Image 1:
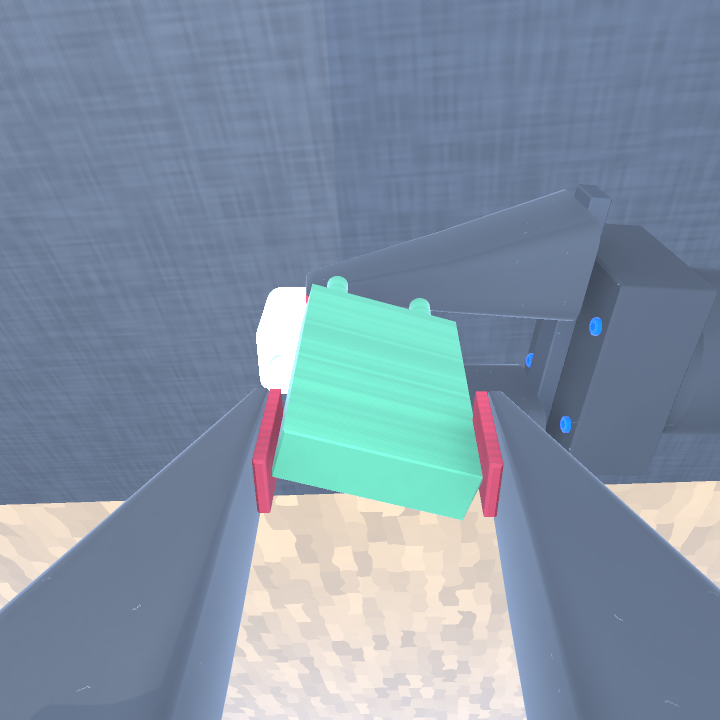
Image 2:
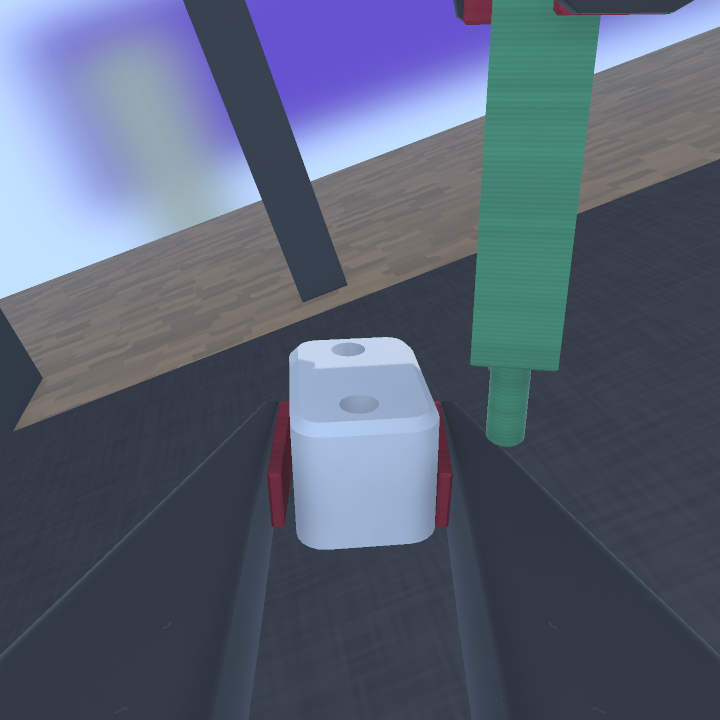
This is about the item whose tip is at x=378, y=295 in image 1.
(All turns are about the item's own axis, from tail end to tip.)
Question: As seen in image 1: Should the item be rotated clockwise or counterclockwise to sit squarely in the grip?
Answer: Counterclockwise
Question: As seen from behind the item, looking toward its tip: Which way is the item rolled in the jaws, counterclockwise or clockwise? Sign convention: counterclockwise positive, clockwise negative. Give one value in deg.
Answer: -16
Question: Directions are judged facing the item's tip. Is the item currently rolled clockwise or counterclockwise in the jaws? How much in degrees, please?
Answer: 16° counterclockwise
